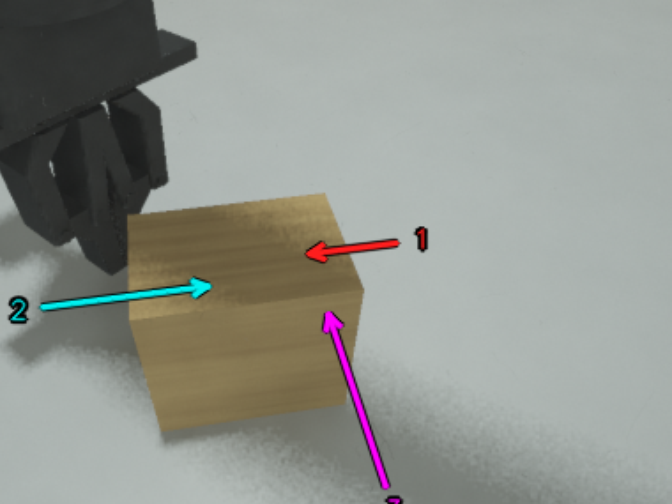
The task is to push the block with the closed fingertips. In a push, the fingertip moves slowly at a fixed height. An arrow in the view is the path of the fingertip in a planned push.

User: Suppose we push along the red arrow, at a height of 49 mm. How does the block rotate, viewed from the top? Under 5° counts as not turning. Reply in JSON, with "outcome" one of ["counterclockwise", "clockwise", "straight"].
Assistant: {"outcome": "straight"}
